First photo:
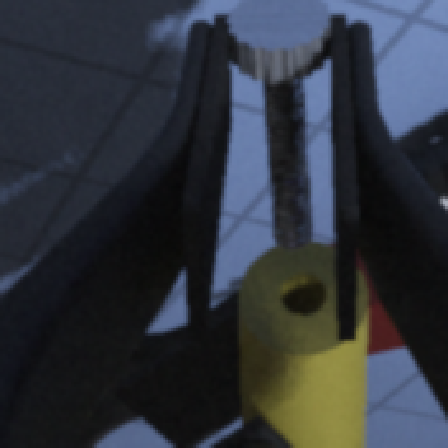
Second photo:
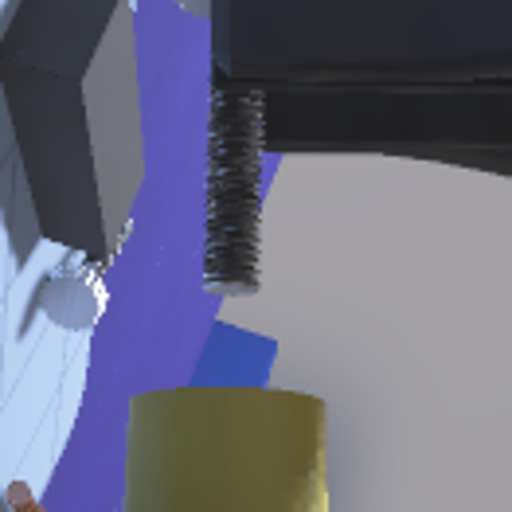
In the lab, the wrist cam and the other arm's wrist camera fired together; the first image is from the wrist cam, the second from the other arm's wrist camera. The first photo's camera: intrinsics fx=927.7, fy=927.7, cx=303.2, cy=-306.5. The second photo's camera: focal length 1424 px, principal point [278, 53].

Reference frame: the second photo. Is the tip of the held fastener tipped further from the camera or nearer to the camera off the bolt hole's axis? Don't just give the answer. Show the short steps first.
Tip at [231, 290]
10 mm back along its center line: [233, 194]
If it were straight, that would be at [233, 195]
The difference has a component of 1.4 px nearer to the camera
At about 2.97 px/mm, that's 1.4 / 2.97 = 0.5 mm
Its tail end leans asin(0.5 / 10) = 3° that way, so its tip points further from the camera
Final answer: Further
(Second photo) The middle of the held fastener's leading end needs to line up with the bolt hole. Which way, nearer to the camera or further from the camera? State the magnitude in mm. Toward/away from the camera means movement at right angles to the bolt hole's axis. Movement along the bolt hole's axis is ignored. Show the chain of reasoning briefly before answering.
The second photo: tip at [231, 290], bolt hole at [228, 404]
The first photo: tip at [292, 235], bolt hole at [303, 294]
Let g be the gap along the axis, d the offset away from the second photo's camera, and s the offset to the right in the second photo
s ≈ 0.0 mm
In the second photo it looks 11.1 mm out along the axis: 0.99 g - 0.17 d = 11.1
In the first photo it looks -1.5 mm across the axis (right is positive): 1.0 d + 0.02 s = -1.5
Solving: g = 11.0 mm, d = -1.5 mm
Final answer: Further, 1.5 mm
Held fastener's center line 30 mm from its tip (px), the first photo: [282, 59]
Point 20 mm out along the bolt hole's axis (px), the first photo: [303, 184]
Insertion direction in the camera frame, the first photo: [0.00, 0.97, 0.26]
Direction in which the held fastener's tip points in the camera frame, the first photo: [0.05, 0.96, 0.26]
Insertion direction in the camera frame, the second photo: [-0.01, 0.92, -0.40]
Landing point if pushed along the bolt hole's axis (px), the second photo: [228, 401]
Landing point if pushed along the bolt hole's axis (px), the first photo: [293, 294]
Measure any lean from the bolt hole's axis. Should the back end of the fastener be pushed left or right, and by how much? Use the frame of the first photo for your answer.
Right, 3°
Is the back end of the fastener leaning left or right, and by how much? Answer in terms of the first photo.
Left, 3°
